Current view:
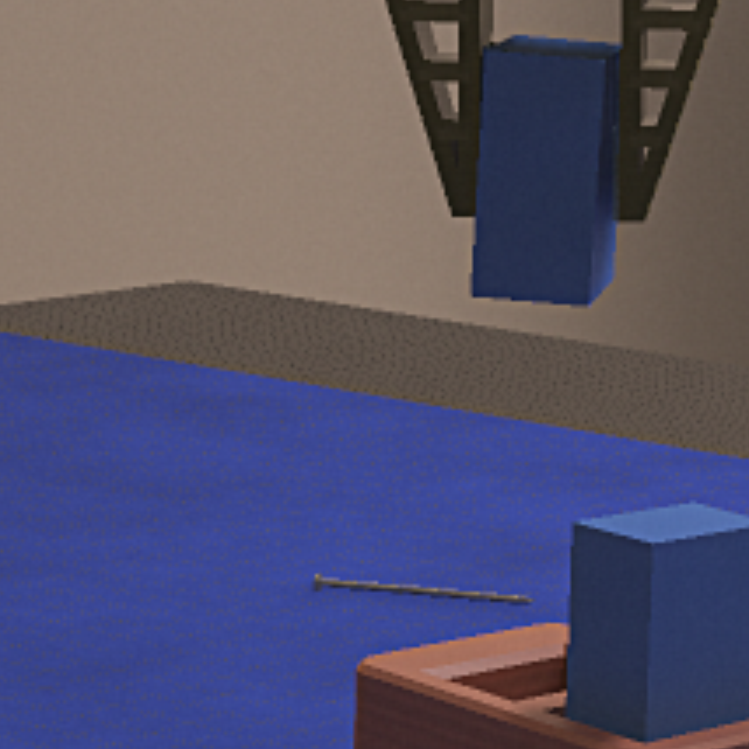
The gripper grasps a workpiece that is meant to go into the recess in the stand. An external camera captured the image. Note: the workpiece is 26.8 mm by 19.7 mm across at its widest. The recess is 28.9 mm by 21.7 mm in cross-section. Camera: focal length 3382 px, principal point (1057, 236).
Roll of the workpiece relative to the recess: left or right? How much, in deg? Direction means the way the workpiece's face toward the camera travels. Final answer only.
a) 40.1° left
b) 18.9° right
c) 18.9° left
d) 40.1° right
d
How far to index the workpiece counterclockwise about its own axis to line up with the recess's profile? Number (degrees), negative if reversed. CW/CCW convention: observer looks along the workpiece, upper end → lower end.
-40.1
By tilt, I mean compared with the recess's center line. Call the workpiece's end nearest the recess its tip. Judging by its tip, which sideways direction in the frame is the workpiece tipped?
Left
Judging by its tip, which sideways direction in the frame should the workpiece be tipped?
Right
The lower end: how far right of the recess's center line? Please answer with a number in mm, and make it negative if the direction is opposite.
-1.7
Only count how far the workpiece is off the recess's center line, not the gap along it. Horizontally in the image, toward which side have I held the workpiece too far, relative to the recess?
The left.
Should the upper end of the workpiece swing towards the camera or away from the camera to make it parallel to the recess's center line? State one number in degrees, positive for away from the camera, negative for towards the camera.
1.9
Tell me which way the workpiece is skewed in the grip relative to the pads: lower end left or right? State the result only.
Left
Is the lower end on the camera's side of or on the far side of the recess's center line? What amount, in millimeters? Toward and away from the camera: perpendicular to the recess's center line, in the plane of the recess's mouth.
Can't tell exactly from this view: probably between 8.0 mm to the camera's side and 2.0 mm to the far side. A closer look or another angle would help.
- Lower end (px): (543, 288)
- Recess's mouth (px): (540, 671)
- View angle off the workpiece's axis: 79.7°
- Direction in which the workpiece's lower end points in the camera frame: [-0.09, 0.98, 0.15]
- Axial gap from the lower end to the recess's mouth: 66.9 mm
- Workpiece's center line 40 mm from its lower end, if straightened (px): (551, 52)
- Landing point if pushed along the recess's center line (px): (530, 673)
